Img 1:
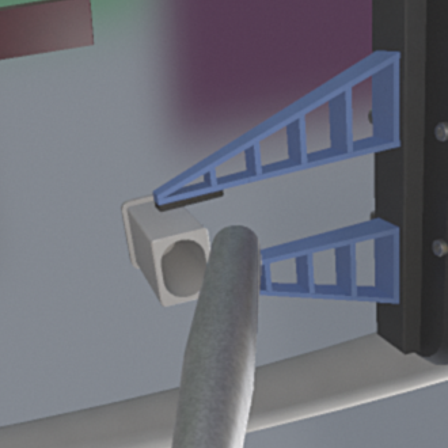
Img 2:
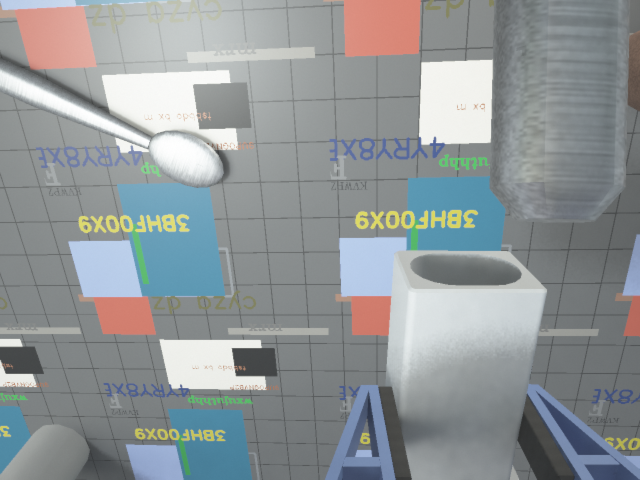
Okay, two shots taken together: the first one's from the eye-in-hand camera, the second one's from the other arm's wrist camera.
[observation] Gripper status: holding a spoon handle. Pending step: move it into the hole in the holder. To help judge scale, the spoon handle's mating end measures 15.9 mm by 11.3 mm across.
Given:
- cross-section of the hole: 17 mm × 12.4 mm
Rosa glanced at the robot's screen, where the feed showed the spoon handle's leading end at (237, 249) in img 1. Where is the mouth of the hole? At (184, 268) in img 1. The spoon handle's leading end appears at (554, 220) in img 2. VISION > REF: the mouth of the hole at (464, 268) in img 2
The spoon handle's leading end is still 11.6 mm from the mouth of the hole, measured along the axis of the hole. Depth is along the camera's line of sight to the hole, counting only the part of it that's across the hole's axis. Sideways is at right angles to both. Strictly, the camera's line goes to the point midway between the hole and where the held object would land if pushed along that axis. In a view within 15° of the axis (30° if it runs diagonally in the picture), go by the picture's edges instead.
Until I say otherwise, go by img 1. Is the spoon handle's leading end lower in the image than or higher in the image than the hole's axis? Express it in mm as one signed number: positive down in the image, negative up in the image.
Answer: -9.2
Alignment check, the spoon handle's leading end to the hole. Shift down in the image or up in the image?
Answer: down
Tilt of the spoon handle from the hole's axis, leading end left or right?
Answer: right
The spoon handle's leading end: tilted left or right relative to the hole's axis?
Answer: right
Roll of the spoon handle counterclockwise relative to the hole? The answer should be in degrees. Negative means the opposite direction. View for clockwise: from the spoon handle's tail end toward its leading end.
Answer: +1
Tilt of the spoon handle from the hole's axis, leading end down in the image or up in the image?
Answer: up
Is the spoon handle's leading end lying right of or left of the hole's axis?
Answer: right
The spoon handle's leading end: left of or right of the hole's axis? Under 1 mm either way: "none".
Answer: right
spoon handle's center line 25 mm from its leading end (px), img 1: (231, 290)
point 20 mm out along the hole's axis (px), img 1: (205, 296)
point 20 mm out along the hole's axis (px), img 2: (481, 138)
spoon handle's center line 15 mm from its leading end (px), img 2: (557, 101)
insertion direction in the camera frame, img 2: [-0.01, 0.93, 0.37]
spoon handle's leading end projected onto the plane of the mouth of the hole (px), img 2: (538, 302)
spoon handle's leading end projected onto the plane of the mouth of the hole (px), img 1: (223, 236)
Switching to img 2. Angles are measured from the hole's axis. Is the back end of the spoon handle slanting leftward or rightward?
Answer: It slants leftward.
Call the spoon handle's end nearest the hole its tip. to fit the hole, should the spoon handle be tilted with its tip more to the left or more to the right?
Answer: left
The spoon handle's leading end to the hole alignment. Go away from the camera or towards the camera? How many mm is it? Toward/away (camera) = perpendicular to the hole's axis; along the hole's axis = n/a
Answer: 7.9 mm away
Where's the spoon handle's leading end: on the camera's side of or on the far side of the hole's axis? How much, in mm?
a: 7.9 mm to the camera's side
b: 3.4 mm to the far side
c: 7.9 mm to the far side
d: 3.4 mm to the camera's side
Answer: a
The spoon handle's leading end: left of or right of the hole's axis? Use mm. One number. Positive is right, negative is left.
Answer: +10.6
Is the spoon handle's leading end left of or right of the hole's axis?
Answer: right
